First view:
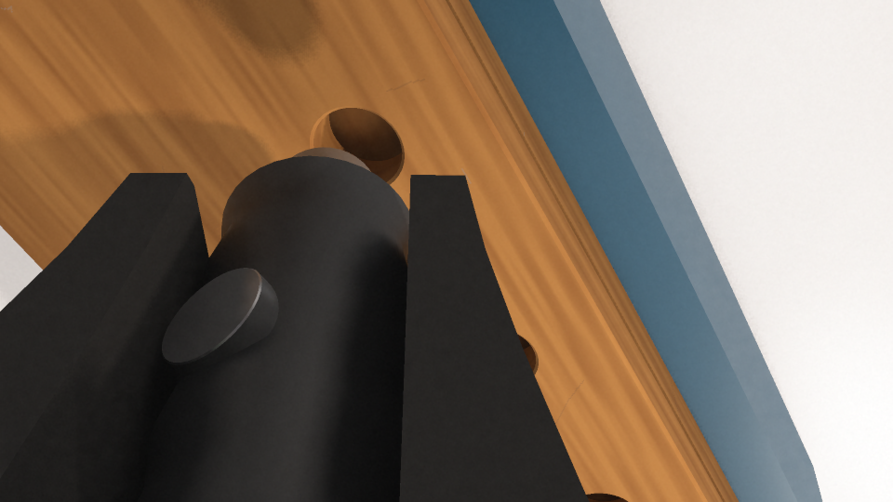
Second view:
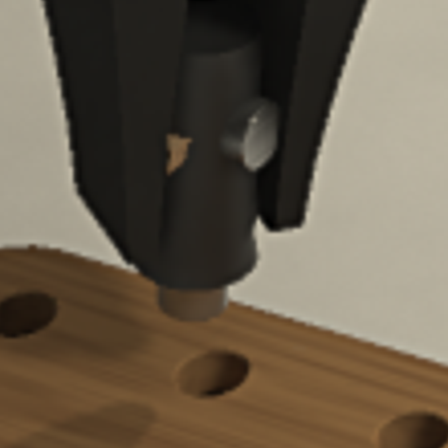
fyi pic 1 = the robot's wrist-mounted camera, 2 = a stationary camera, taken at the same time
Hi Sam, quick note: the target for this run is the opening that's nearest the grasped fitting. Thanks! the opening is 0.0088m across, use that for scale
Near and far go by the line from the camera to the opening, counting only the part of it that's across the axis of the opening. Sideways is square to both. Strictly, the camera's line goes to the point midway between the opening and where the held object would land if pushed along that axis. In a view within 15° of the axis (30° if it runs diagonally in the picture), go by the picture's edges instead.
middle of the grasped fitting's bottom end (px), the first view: [327, 187]
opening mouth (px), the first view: [356, 150]
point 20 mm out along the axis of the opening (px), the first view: [293, 273]
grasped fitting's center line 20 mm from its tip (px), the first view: [299, 357]
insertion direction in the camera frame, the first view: [0.15, -0.57, 0.81]
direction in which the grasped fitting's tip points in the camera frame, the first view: [-0.03, -0.62, 0.78]
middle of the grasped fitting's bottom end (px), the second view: [192, 302]
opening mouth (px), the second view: [211, 372]
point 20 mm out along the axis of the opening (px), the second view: [184, 240]
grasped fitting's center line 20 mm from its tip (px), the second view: [196, 163]
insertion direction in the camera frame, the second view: [0.09, 0.81, 0.58]
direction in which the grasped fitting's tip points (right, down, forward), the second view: [-0.09, 0.83, 0.55]
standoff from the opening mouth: 9.8 mm
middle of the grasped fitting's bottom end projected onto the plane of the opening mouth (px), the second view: [205, 366]
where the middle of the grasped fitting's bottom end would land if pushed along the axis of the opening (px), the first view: [355, 135]

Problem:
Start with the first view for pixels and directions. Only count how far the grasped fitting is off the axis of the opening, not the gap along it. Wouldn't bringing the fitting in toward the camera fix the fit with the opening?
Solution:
No

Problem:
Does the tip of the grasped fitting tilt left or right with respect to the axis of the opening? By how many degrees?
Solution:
10° left

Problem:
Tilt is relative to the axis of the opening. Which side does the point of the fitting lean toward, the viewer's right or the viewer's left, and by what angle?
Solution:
The viewer's left, 10°

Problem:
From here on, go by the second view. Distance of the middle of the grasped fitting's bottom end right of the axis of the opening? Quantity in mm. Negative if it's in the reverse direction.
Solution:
-0.5
